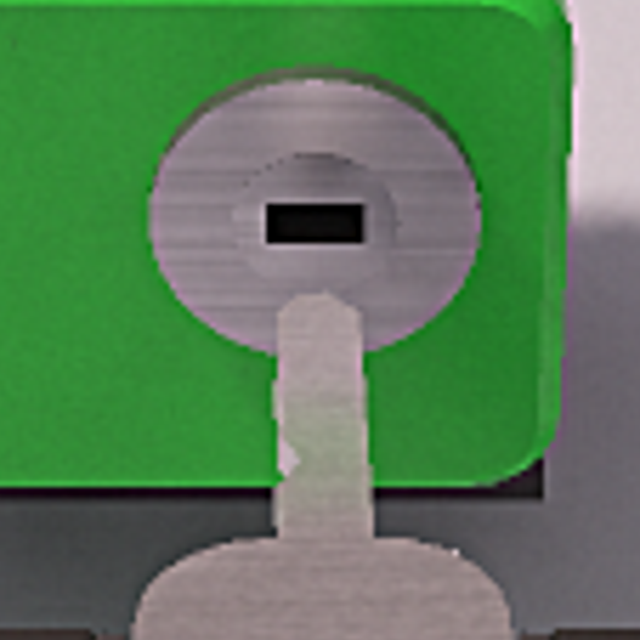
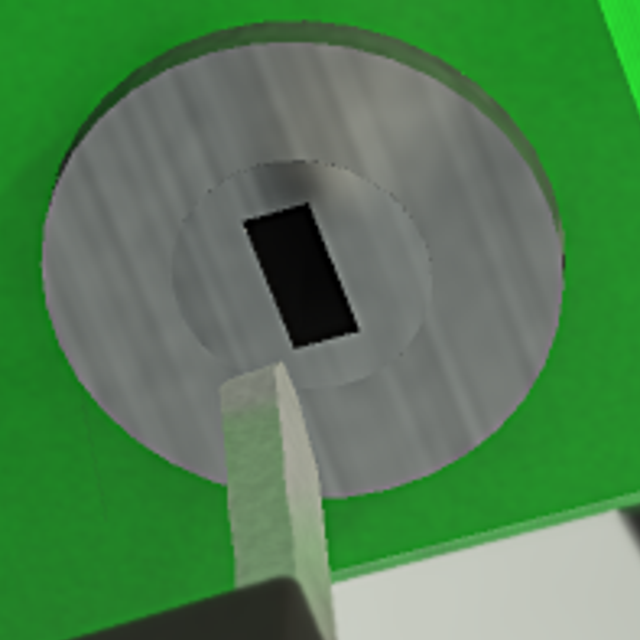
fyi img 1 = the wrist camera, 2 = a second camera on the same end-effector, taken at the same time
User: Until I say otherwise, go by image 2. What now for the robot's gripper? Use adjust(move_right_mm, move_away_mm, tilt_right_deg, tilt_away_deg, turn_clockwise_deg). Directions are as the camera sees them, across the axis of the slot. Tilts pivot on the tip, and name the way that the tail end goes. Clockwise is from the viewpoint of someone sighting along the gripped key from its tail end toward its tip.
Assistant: adjust(1.0, -0.5, -8, 2, 0)
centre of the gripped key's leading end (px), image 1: [312, 309]
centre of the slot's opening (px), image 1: [315, 223]
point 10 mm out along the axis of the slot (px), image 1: [313, 301]
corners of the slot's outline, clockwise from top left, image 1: [265, 204], [363, 204], [363, 242], [266, 242]
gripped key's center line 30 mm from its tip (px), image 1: [319, 541]
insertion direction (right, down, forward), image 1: [0.00, -0.42, 0.91]
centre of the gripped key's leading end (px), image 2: [262, 388]
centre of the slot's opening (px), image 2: [301, 276]
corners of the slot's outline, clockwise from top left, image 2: [241, 220], [308, 201], [360, 330], [294, 348]
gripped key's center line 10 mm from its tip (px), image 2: [274, 508]
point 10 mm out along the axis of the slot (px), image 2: [284, 388]
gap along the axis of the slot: 9.5 mm
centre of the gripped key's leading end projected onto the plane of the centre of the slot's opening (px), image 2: [280, 280]
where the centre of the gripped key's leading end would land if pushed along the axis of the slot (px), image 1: [314, 235]
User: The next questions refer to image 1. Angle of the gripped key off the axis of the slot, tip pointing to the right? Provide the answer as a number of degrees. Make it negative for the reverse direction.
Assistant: -1.4
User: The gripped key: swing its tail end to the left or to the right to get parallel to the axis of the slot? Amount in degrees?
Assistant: left, 1.4 deg
